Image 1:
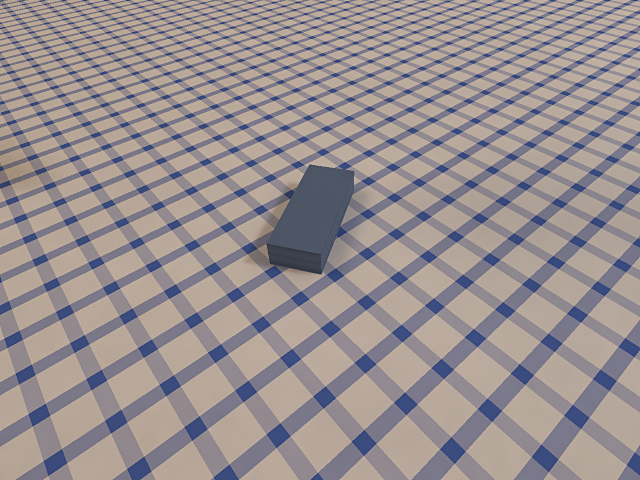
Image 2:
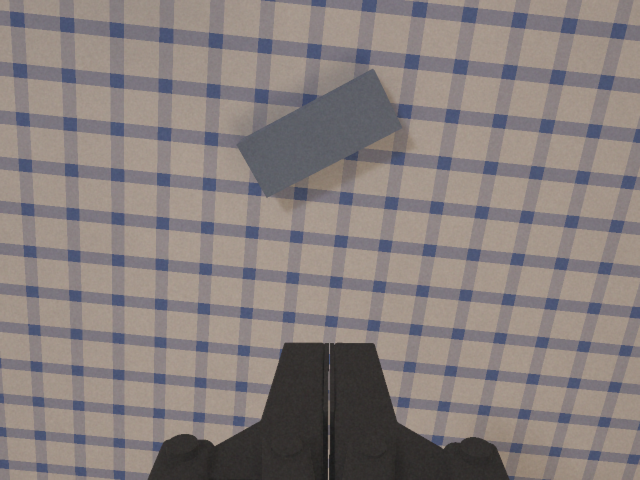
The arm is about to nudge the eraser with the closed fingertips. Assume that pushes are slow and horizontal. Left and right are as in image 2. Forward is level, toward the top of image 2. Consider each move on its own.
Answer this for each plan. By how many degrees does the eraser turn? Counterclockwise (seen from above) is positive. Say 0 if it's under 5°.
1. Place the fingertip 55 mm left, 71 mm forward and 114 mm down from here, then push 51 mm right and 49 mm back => 53
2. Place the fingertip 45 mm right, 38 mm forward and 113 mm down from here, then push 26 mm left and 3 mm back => 0
